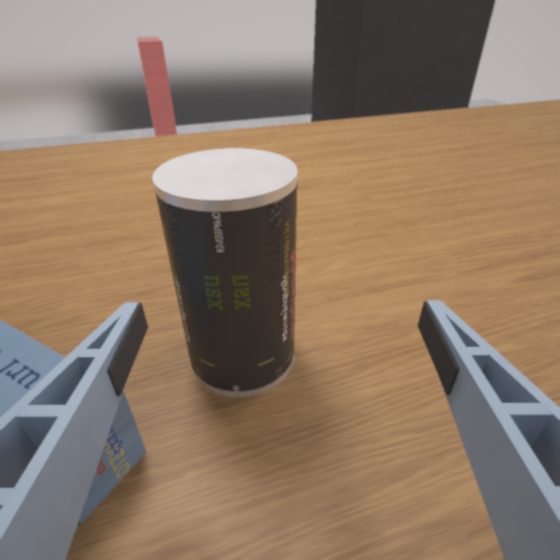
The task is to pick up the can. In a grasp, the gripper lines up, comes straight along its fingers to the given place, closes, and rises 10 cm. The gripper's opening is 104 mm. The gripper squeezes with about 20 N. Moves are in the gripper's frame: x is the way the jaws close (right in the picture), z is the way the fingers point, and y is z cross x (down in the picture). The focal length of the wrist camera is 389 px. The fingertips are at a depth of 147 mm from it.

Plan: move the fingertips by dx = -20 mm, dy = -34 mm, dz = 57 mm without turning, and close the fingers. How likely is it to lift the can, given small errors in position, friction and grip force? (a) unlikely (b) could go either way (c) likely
c

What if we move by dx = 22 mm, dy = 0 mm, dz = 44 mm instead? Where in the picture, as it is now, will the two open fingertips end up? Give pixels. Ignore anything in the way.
[218, 253] and [439, 252]

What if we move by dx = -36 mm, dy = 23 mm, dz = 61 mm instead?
[120, 274] and [312, 273]

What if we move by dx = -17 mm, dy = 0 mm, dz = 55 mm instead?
[142, 242] and [352, 240]

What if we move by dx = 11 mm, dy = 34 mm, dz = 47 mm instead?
[204, 305] and [401, 304]
